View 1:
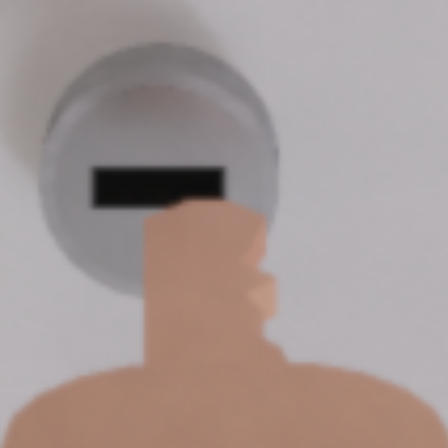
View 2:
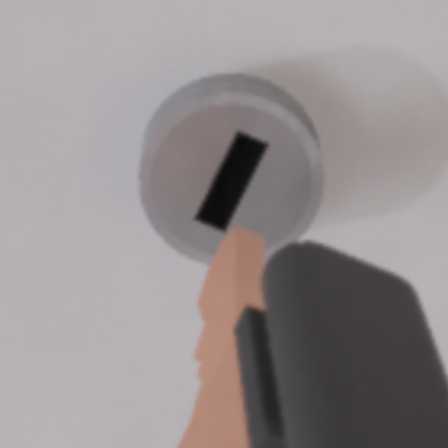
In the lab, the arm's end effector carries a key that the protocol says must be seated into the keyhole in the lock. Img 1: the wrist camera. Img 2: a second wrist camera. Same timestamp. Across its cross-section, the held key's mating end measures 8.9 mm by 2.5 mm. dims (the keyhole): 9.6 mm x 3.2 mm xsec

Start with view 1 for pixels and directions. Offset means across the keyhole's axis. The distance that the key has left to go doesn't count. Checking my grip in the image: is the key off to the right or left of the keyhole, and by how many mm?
Right, 3.6 mm
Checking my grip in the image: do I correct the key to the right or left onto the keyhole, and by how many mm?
Left, 3.6 mm
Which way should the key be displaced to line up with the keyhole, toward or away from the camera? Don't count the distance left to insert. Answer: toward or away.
away
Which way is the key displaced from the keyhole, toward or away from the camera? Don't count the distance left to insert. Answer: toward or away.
toward
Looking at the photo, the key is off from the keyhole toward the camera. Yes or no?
Yes
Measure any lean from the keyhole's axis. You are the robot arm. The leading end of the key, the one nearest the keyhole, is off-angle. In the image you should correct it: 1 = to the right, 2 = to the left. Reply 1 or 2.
1
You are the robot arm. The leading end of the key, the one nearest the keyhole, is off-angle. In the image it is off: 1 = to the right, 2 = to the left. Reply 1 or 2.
2
